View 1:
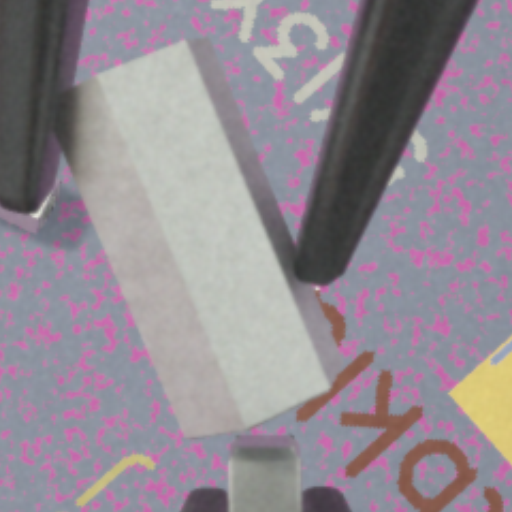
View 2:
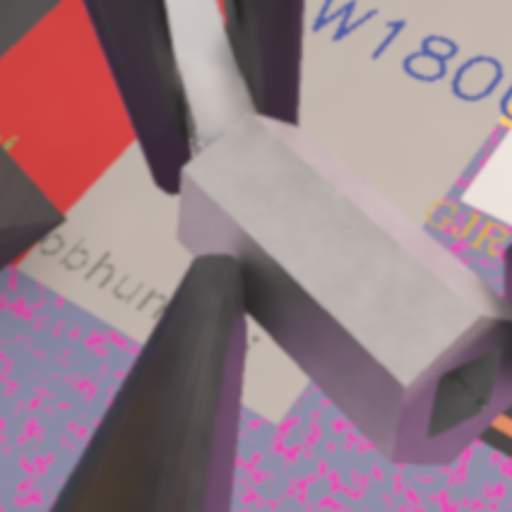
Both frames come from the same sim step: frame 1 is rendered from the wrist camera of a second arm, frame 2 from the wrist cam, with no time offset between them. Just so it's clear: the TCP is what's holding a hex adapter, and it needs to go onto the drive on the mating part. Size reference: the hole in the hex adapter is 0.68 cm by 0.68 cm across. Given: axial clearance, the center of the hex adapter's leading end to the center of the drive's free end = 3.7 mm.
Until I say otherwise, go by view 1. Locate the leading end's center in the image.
(267, 402)
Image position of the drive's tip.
(264, 440)
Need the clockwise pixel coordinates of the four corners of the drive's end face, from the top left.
(235, 434), (293, 433), (294, 448), (234, 448)
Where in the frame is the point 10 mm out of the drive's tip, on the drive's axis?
(263, 329)
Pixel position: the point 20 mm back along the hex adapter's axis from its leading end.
(178, 192)
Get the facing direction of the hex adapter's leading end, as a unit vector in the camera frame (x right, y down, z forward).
[0.38, 0.92, 0.08]
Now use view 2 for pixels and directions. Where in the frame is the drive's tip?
(235, 165)
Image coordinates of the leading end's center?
(239, 181)
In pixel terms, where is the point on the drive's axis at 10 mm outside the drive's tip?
(258, 238)
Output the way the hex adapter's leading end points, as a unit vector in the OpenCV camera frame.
[-0.59, -0.43, 0.68]
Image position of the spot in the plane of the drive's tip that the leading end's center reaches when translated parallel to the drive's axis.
(231, 155)
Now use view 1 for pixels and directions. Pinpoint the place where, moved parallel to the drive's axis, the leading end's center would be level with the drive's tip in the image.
(267, 444)
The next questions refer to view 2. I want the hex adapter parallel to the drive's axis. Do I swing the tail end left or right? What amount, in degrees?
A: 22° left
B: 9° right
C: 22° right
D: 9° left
A
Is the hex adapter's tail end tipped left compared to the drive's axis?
no
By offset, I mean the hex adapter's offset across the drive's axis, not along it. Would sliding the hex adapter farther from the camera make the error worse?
No
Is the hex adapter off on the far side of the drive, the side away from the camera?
No
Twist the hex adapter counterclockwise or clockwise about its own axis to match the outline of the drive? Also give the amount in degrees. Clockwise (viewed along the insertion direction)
13° counterclockwise
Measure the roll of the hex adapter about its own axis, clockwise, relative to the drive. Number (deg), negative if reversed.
13
